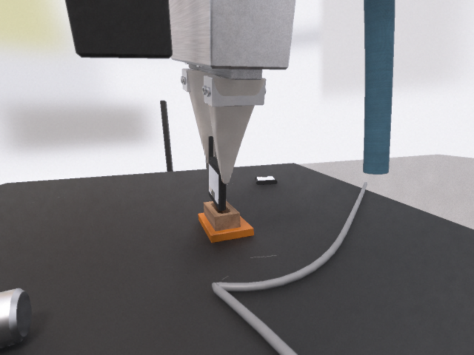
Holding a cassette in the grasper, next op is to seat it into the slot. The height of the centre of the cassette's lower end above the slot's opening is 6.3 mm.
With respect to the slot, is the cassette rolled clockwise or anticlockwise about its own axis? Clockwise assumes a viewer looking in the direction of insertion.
Anticlockwise
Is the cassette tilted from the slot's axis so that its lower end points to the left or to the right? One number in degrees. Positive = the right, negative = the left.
-4
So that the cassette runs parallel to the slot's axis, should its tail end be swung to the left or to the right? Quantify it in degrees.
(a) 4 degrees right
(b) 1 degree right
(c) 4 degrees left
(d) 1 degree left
c
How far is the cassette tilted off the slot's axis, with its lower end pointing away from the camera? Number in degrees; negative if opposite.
15
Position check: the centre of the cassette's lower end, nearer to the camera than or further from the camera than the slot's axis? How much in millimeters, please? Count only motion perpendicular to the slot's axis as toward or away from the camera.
Can't tell exactly from this view: probably between 10.0 mm nearer and 4.0 mm further. A closer look or another angle would help.
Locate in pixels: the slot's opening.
x=220, y=207
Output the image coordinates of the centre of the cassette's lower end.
x=216, y=201
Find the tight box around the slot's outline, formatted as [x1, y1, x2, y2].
[210, 202, 230, 213]
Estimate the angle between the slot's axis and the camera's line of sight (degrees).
73 degrees
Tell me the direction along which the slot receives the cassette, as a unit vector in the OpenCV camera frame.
[0.05, 0.98, 0.18]
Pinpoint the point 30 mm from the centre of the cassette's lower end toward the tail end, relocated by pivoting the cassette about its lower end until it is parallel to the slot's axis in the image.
x=214, y=169
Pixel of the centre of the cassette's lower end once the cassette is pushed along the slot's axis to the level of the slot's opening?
x=217, y=208
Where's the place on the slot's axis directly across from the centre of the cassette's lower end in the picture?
x=219, y=200
